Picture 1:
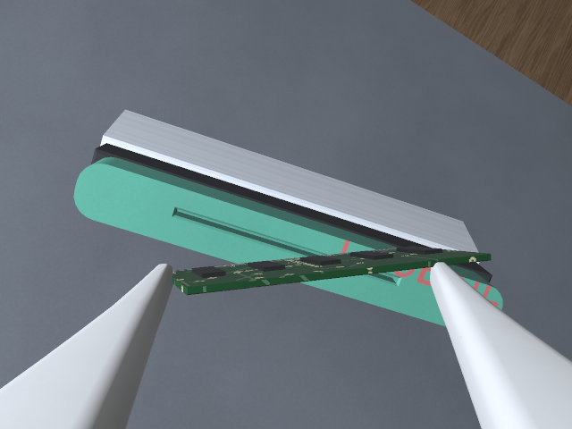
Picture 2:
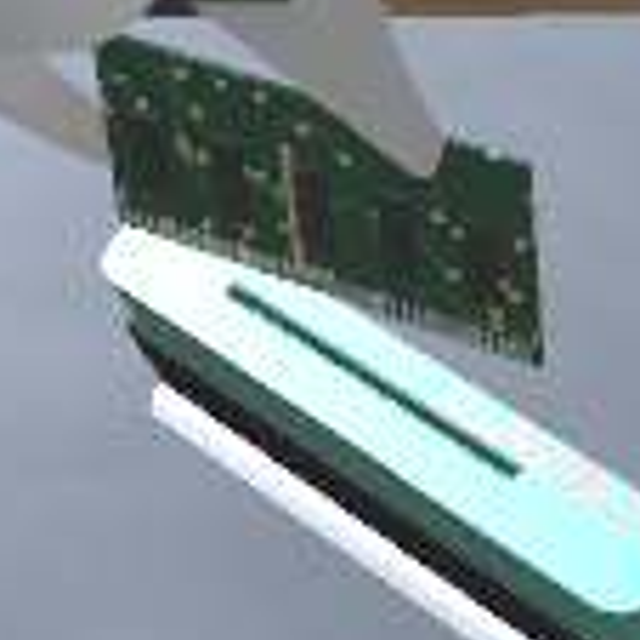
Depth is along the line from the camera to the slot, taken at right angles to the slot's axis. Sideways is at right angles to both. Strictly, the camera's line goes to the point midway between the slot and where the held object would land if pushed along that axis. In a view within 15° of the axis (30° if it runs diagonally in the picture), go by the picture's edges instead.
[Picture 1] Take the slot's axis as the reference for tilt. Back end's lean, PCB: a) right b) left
a
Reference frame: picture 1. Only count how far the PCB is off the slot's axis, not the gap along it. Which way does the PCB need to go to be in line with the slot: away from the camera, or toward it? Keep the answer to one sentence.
It needs to go away from the camera.
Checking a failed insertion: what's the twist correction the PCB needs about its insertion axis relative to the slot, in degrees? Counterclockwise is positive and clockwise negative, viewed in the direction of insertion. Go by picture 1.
-20.3°
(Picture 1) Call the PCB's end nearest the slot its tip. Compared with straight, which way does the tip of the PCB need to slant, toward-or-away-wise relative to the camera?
Toward the camera
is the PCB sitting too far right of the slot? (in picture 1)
yes
